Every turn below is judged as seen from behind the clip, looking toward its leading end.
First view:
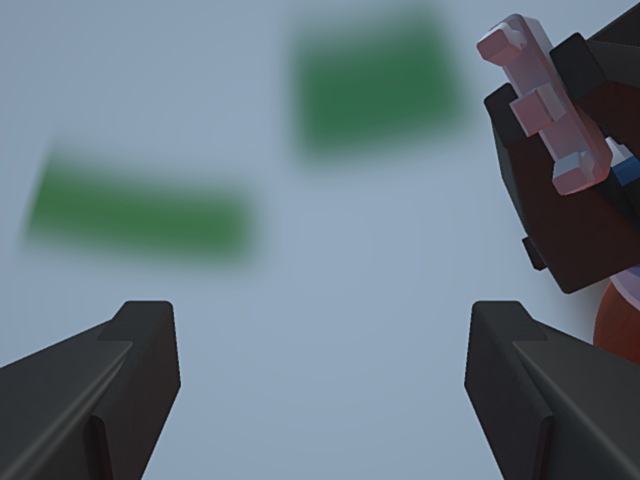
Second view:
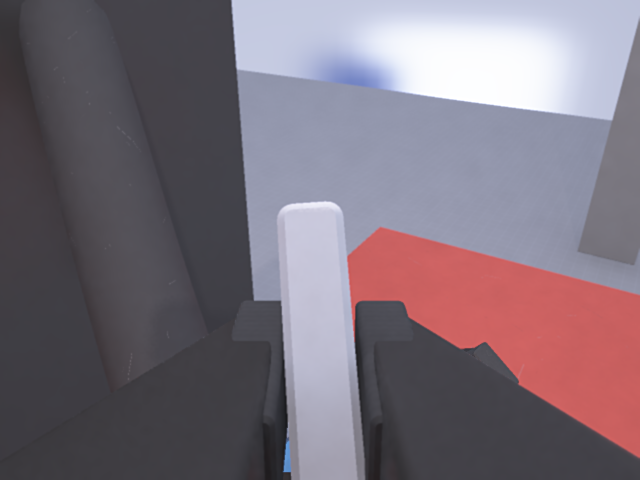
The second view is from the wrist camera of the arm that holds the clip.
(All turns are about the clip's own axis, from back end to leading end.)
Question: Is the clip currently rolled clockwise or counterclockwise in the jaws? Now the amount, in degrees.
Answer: 4 degrees counterclockwise

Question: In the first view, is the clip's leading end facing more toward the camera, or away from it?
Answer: toward

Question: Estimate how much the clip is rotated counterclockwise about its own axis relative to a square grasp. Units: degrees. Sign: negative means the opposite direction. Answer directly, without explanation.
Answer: 4
